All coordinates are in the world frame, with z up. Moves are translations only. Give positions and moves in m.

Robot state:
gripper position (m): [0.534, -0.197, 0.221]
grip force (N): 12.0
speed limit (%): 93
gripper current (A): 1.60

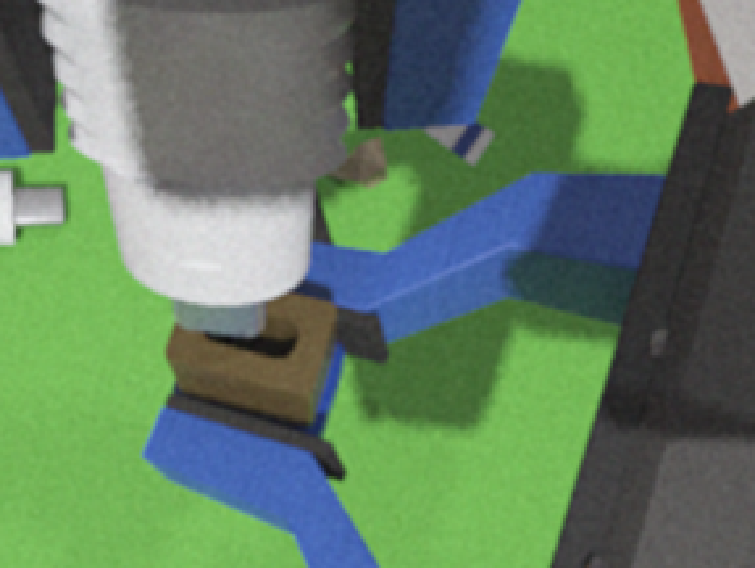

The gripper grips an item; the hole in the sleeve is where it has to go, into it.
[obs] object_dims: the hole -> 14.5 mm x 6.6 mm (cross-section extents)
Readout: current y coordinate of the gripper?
-0.197 m
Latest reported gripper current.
1.60 A
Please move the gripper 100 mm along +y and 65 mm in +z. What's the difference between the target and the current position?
[0.000, 0.100, 0.065]
